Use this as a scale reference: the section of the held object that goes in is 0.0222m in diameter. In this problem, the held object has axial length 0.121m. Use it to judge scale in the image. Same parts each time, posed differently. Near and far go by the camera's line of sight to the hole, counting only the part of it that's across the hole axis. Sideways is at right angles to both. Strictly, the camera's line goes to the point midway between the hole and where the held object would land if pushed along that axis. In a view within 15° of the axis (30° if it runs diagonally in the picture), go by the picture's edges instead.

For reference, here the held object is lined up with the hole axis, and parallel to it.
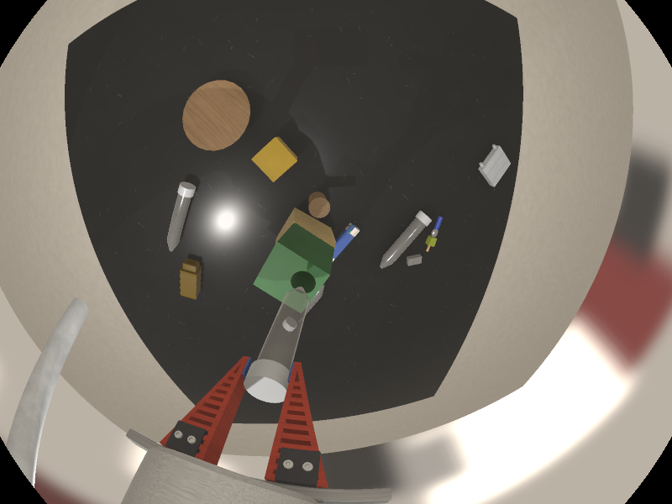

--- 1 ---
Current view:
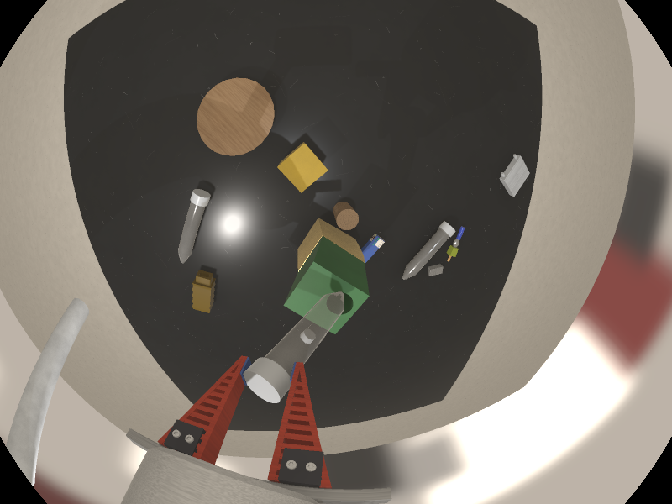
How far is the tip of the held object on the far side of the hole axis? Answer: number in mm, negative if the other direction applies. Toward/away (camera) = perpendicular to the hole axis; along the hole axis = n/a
-11.3
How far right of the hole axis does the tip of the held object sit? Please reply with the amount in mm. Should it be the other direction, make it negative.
+0.5
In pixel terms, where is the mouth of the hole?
(339, 303)

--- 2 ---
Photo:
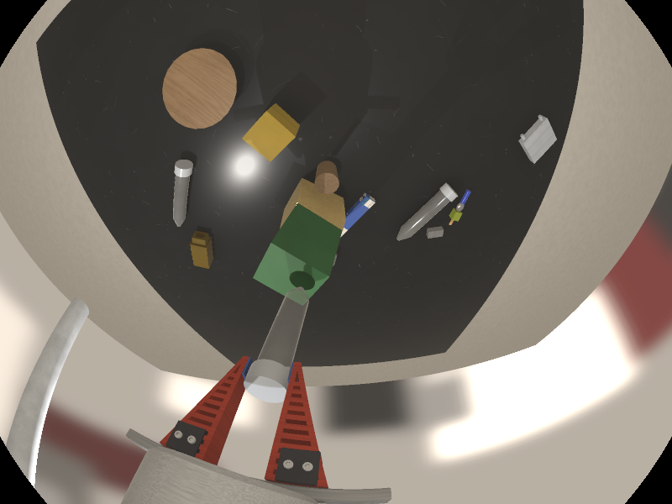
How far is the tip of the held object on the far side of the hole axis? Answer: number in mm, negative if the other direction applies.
+5.0
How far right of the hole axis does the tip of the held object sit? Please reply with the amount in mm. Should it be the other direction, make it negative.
+1.7
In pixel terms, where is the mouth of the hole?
(302, 280)

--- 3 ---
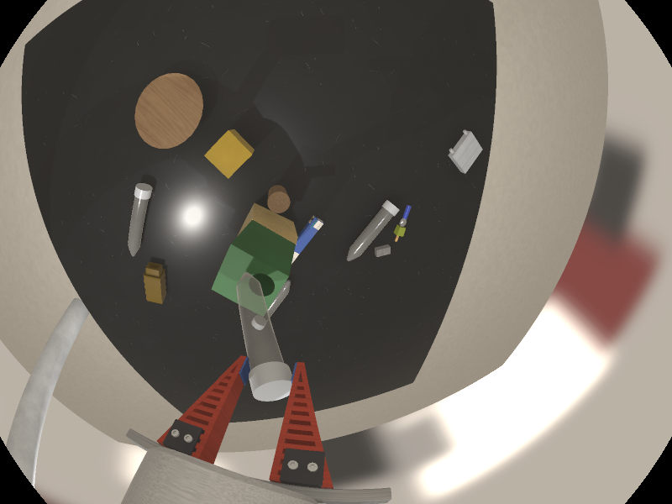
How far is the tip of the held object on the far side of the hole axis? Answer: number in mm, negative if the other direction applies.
-5.8
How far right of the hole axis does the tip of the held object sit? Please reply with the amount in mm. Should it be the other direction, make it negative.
-17.8
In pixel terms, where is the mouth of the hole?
(261, 285)

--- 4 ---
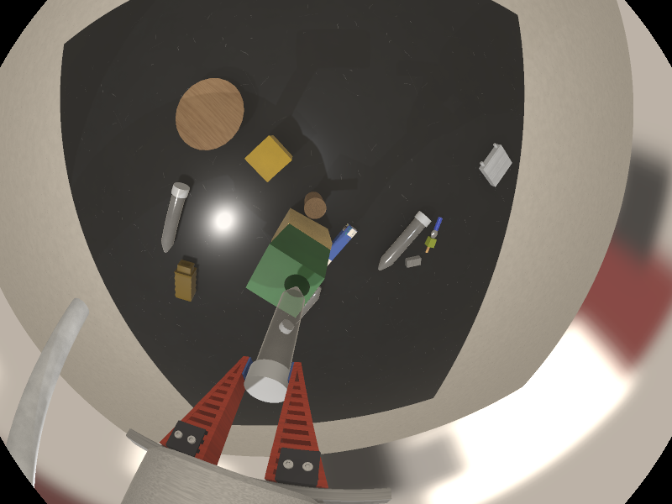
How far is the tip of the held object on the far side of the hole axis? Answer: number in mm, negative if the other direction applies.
+0.9
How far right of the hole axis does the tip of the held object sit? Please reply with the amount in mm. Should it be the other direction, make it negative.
+0.4
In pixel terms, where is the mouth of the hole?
(296, 286)

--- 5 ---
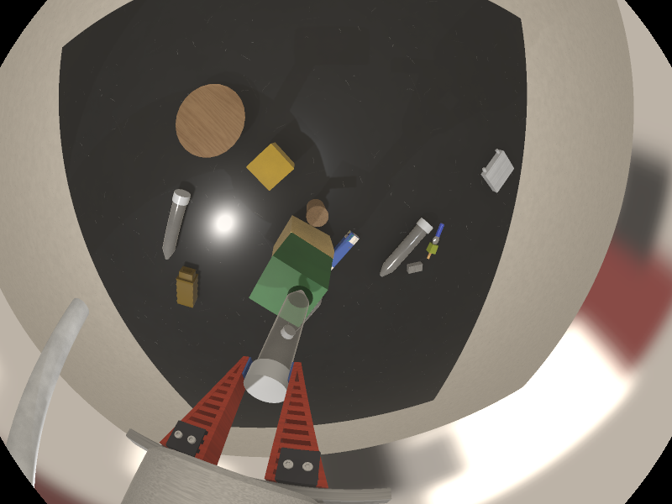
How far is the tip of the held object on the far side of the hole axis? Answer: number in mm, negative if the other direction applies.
-5.8
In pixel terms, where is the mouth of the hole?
(300, 297)

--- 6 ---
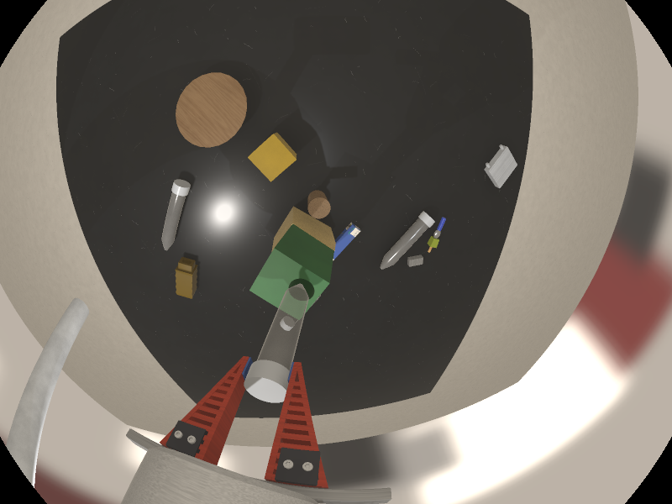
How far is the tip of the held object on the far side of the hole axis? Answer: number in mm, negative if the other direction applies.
-5.1
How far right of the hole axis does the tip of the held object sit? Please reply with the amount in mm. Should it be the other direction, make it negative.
-2.2
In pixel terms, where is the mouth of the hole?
(301, 290)

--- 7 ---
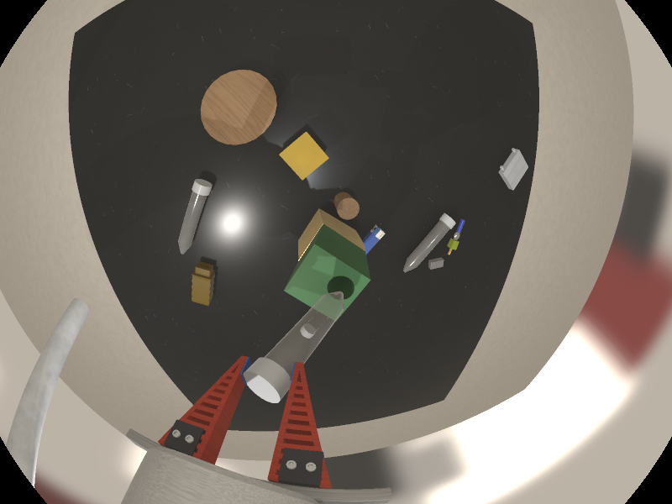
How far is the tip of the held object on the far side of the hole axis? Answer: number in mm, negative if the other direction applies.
+3.3
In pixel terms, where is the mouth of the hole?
(340, 288)
